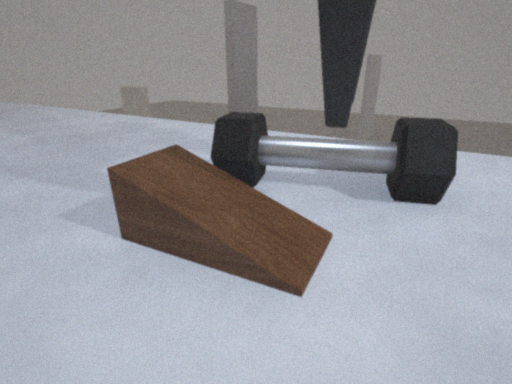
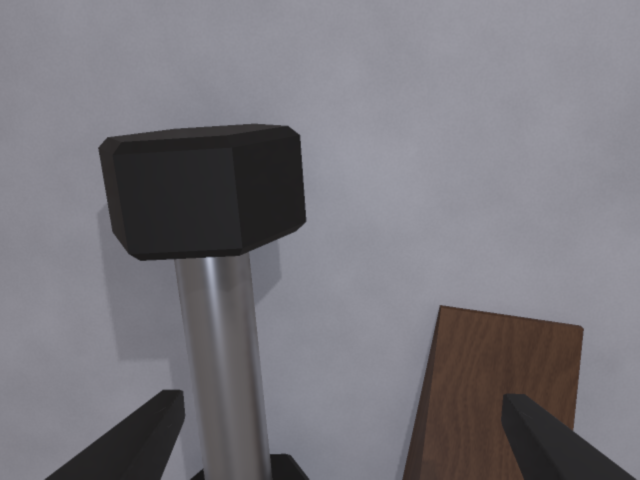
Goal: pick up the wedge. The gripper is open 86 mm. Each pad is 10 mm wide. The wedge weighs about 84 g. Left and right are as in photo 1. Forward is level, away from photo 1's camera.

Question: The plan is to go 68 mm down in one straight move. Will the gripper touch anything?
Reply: Yes.
